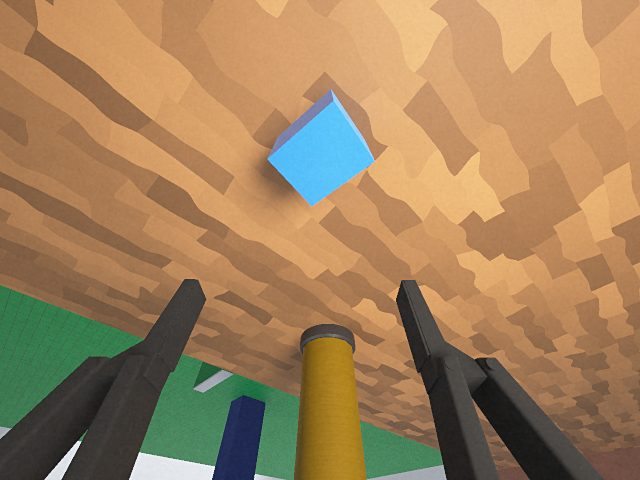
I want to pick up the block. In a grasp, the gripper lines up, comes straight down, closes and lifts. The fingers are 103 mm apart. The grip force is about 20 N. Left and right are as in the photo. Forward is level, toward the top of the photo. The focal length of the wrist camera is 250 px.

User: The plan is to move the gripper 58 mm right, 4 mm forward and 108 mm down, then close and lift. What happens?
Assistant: A finger hits the block on the way in.

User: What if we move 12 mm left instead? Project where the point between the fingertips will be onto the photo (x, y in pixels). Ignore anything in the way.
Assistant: (277, 289)

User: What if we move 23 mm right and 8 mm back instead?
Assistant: (342, 299)

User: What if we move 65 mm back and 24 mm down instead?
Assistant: (306, 323)

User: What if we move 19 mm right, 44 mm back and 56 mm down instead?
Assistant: (331, 273)
